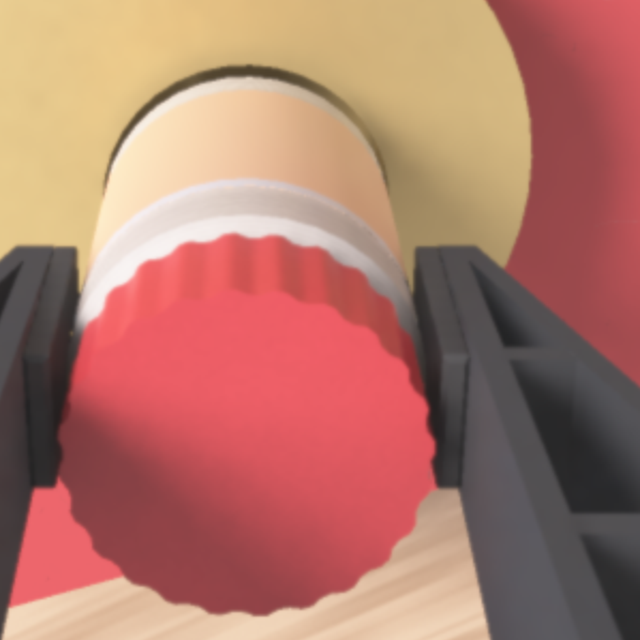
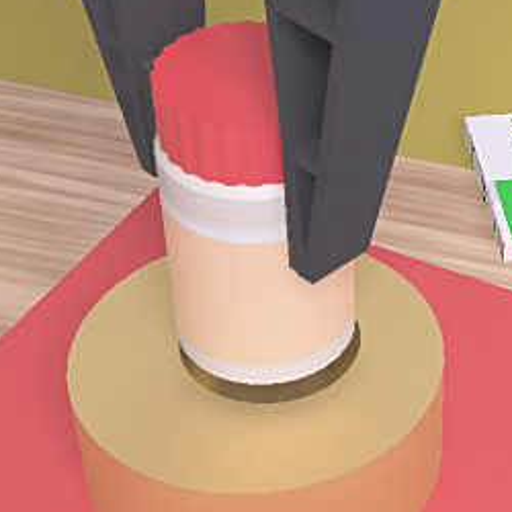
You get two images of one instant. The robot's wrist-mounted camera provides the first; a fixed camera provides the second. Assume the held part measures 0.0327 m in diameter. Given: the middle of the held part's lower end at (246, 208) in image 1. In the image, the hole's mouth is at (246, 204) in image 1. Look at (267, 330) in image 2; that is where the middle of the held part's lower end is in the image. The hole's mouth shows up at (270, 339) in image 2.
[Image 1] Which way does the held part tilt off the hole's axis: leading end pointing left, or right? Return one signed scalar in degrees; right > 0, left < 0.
0.0
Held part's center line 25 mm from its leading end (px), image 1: (246, 296)
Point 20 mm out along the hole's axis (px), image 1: (246, 270)
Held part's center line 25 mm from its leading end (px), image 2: (260, 227)
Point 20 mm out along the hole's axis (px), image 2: (264, 259)
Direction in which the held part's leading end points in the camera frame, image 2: [-0.08, 0.75, 0.66]
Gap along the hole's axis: 3 mm
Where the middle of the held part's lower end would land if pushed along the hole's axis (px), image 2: (268, 340)
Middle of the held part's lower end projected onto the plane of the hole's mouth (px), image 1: (246, 199)
